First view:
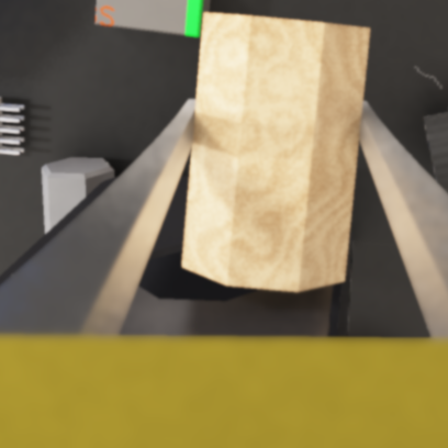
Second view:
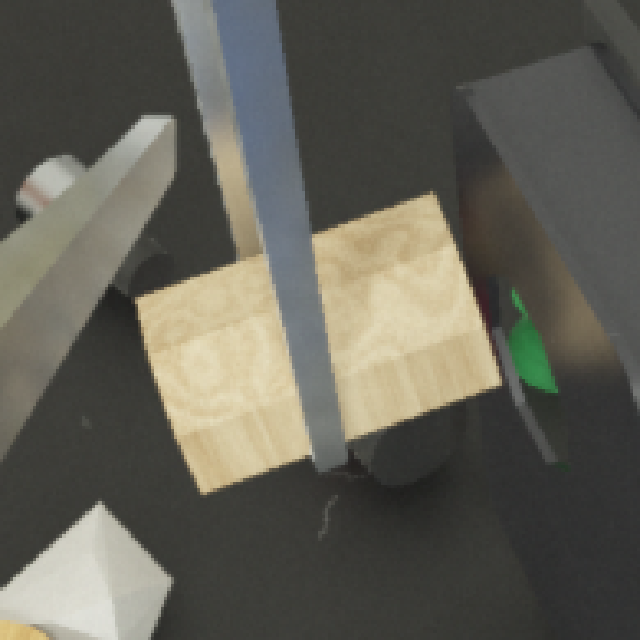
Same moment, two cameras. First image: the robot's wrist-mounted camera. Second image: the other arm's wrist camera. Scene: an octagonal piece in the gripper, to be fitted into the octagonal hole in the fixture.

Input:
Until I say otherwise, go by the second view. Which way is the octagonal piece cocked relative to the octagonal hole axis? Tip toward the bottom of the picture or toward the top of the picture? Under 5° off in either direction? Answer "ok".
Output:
ok

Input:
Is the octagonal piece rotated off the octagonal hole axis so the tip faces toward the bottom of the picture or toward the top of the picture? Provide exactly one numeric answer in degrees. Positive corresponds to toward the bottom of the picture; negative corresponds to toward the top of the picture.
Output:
-1

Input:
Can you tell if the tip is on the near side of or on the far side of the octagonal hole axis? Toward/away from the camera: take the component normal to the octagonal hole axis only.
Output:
far side

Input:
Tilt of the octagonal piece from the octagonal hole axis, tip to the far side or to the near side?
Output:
near side
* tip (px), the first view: [263, 264]
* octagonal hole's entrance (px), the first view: [207, 268]
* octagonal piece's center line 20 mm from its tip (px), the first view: [273, 164]
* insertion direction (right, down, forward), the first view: [0.01, 0.98, 0.20]
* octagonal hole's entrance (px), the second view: [527, 372]
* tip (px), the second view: [465, 289]
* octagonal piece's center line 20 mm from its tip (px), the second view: [345, 333]
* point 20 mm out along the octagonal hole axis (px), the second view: [407, 415]
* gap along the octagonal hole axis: 5 mm
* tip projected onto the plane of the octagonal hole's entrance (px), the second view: [492, 280]
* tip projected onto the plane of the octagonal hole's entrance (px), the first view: [264, 286]
